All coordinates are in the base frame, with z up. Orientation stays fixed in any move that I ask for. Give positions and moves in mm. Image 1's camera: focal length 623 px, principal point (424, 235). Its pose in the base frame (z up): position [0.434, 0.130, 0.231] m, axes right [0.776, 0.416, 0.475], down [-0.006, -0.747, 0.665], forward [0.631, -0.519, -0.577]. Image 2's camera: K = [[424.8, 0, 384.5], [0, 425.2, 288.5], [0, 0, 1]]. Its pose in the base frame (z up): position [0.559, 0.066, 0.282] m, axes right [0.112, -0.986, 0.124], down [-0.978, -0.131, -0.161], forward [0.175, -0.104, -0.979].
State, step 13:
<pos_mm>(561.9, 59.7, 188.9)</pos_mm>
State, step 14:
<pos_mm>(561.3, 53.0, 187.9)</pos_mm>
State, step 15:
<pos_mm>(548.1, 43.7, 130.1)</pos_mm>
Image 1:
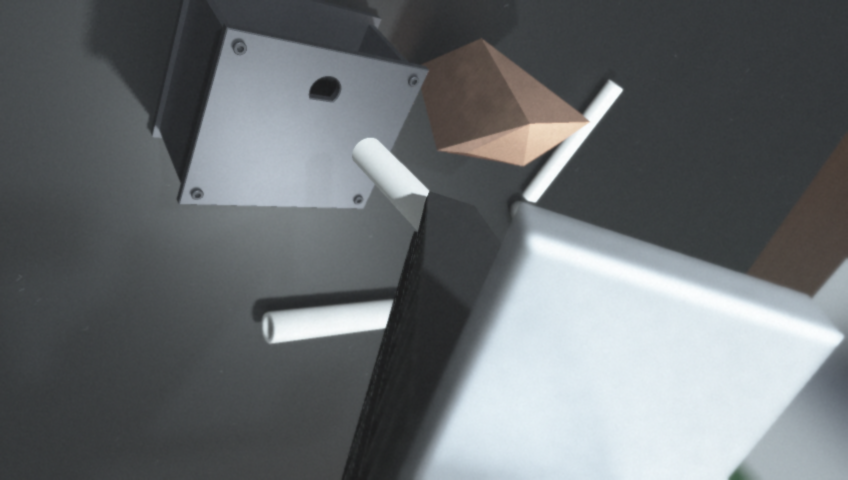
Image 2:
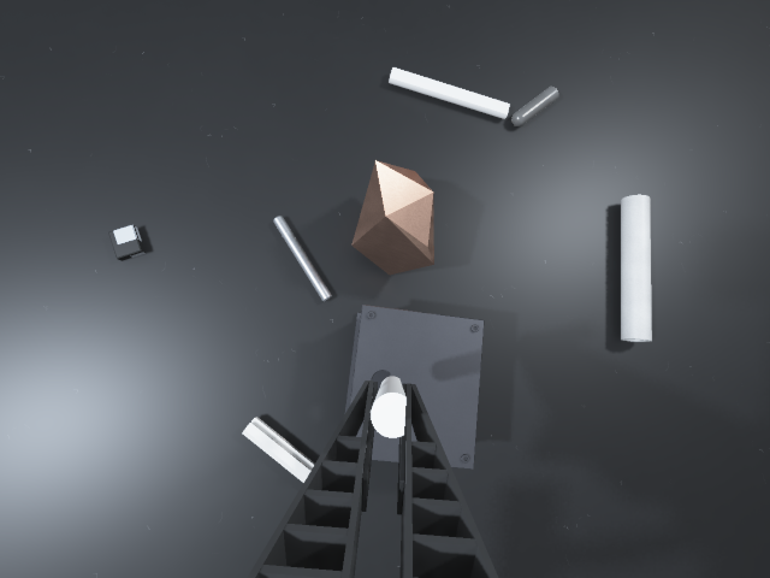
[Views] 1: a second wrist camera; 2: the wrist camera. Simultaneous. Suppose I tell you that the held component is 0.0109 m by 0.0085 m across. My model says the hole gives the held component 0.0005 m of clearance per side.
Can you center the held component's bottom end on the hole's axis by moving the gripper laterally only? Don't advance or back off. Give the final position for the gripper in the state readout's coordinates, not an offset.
(549.1, 43.7, 130.1)

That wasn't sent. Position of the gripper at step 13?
(561.9, 59.7, 188.9)
